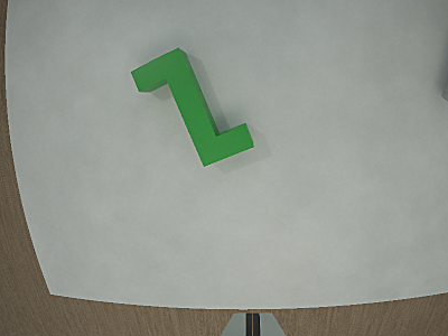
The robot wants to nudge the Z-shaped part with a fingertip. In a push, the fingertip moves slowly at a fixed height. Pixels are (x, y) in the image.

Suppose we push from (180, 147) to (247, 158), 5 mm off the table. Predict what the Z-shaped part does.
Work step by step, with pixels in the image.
In the image, it goes mostly right.
The center of mass is at (193, 106).
The push's line passes below the center of mass.
Pushing right, below the center of mass, turns it counterclockwise.
Answer: It slides, and turns counterclockwise by about 20° (seen from above).
